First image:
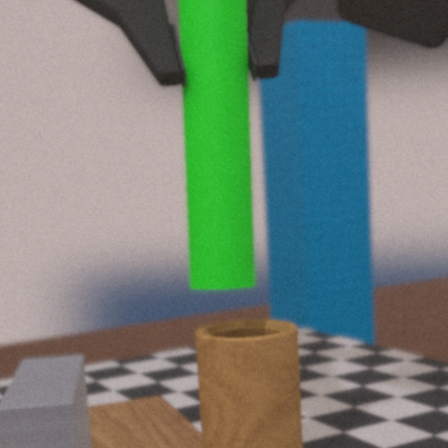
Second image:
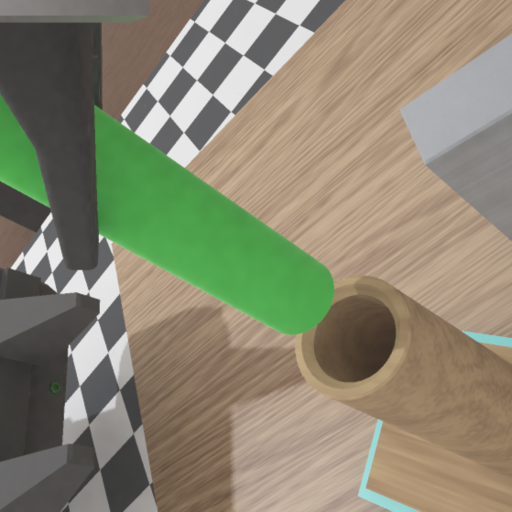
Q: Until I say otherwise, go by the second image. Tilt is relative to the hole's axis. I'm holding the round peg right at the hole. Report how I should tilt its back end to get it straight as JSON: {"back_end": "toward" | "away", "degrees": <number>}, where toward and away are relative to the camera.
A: {"back_end": "away", "degrees": 4}
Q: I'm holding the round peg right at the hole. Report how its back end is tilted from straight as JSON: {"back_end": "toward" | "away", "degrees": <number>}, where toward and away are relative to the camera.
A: {"back_end": "toward", "degrees": 4}
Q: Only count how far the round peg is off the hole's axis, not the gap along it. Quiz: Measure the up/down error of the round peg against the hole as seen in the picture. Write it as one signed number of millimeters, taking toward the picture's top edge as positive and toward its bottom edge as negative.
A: +2 mm
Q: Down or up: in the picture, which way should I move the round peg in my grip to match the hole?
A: down
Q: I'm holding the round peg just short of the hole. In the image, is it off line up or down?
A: up
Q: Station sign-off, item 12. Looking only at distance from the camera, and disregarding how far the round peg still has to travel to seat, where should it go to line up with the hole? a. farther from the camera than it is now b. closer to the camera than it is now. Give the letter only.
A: b
